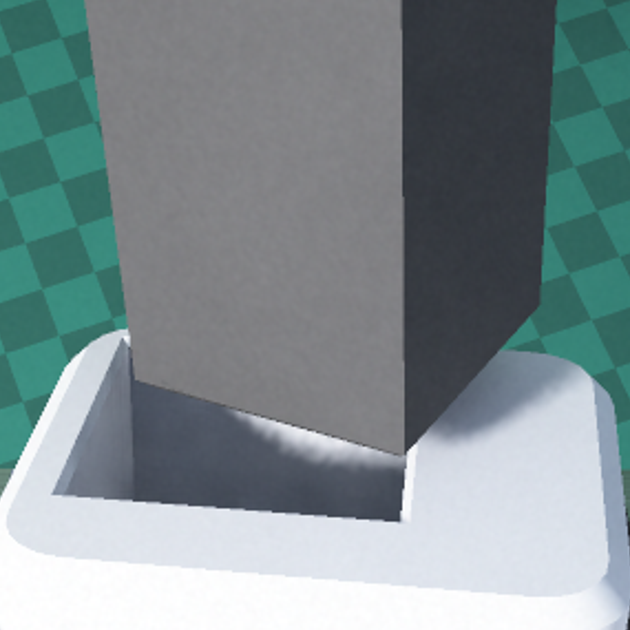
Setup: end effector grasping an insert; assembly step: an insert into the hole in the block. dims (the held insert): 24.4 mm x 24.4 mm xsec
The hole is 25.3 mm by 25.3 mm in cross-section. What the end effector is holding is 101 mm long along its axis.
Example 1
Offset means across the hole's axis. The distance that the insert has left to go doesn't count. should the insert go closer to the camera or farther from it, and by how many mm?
closer to the camera, 7 mm
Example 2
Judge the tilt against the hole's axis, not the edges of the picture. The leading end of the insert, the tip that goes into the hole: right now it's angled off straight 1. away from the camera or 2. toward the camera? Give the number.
1
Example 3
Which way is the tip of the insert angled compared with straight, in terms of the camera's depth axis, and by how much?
Away from the camera, 4°
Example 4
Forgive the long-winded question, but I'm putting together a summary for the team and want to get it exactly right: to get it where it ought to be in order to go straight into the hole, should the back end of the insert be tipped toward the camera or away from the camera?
Away
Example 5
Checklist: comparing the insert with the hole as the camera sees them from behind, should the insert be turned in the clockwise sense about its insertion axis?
No
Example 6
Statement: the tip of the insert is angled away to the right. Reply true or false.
true
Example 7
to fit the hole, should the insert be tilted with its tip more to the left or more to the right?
left
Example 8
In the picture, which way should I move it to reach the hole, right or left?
left
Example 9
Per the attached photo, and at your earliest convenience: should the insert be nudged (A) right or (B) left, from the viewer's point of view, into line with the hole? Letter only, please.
B
